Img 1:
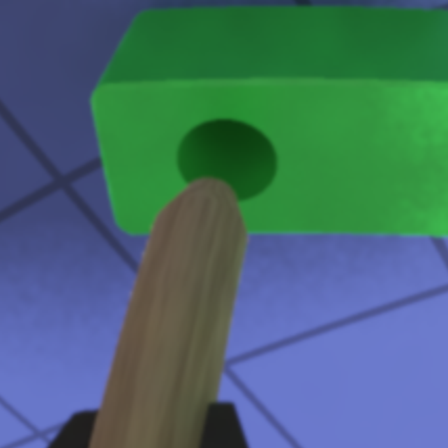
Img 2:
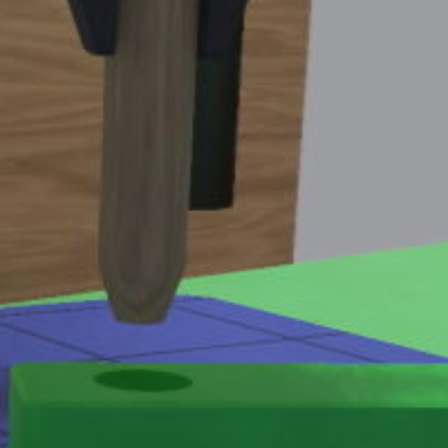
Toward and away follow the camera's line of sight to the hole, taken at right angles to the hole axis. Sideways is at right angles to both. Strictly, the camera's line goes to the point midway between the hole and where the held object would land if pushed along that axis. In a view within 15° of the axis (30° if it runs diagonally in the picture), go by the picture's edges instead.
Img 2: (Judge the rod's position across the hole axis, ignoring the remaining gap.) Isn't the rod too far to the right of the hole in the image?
No
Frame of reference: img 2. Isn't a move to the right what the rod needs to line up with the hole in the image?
Yes
